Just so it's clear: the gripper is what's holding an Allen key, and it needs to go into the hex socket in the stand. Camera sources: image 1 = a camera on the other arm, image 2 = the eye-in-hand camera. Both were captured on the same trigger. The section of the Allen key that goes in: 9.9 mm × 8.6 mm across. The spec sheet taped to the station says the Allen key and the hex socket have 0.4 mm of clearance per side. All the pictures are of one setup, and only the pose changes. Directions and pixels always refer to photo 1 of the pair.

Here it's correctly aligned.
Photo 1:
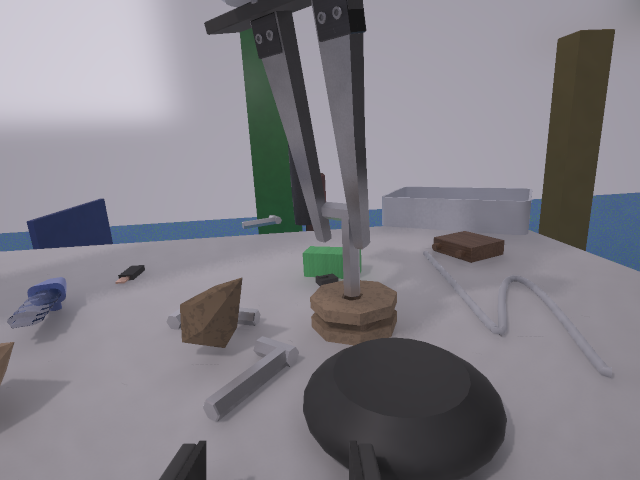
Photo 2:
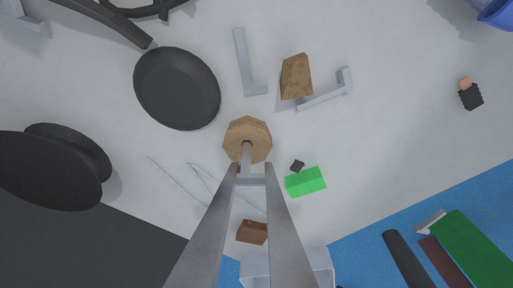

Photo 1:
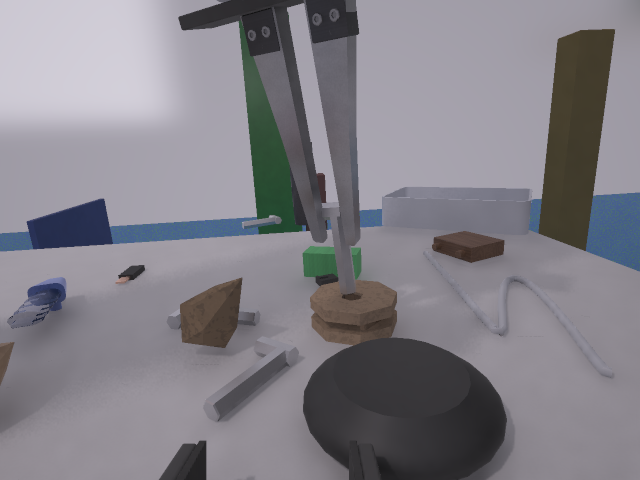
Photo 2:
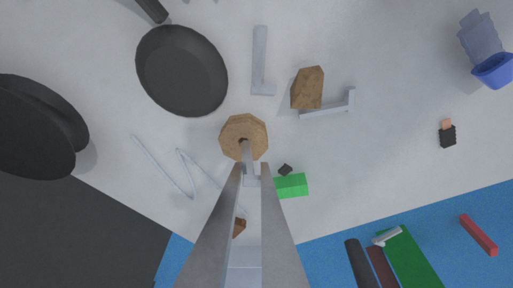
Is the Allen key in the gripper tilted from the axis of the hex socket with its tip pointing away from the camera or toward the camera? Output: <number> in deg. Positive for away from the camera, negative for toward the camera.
-5
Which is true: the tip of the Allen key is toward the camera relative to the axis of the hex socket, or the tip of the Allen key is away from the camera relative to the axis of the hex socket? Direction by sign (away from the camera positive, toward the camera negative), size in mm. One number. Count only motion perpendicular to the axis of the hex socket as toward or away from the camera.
+1.2
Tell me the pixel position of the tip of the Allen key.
[348, 292]
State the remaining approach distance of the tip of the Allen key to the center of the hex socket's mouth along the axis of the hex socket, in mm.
1.7 mm

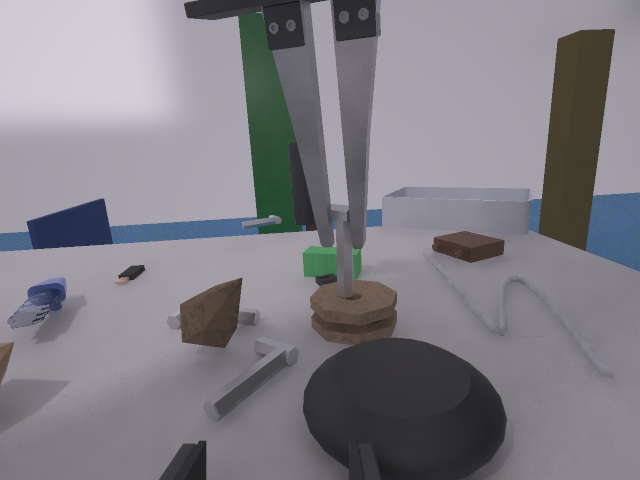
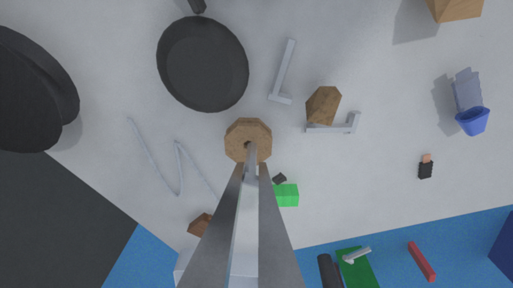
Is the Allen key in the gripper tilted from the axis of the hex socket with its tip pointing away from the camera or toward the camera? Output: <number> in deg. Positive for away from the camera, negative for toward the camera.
0
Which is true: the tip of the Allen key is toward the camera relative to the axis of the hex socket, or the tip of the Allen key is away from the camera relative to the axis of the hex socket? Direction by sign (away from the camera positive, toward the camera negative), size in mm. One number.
+0.6
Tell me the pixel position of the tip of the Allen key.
[345, 295]
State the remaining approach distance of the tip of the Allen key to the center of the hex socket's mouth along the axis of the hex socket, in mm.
0.2 mm

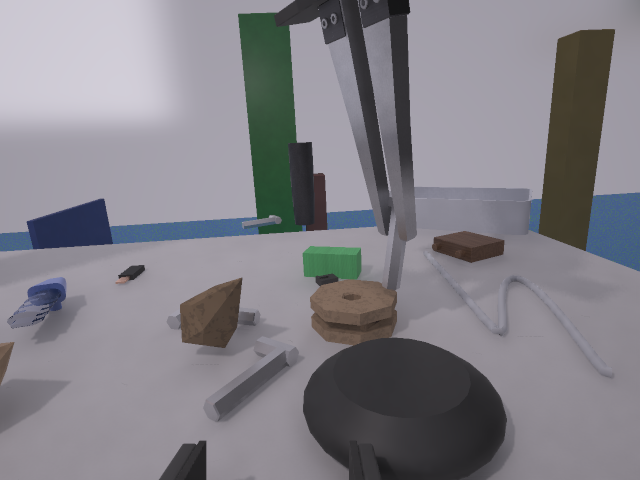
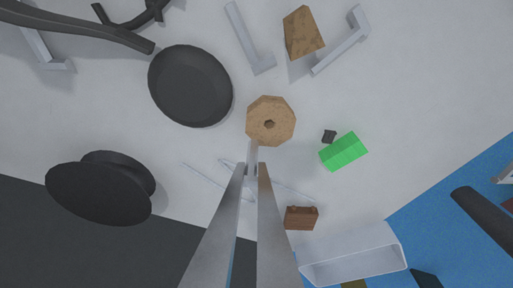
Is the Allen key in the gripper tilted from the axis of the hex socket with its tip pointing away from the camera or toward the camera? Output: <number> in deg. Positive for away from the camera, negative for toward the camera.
-3
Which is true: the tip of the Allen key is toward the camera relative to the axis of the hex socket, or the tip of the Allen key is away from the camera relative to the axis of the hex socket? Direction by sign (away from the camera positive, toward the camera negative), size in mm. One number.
-2.0
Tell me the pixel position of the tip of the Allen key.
[390, 287]
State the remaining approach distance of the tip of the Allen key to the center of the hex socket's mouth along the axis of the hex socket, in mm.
5.7 mm
